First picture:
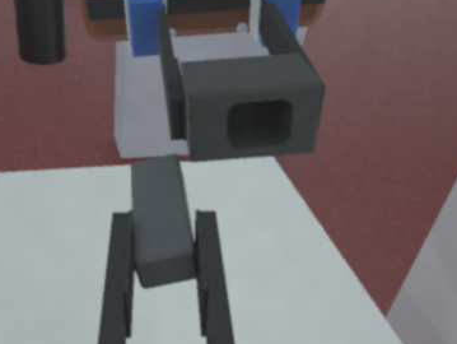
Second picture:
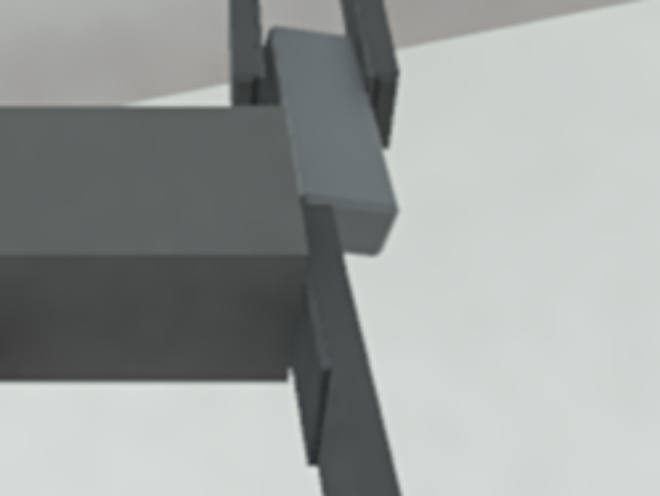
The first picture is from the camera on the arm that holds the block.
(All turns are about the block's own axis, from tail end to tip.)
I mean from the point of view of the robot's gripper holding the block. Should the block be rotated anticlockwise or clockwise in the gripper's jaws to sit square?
clockwise
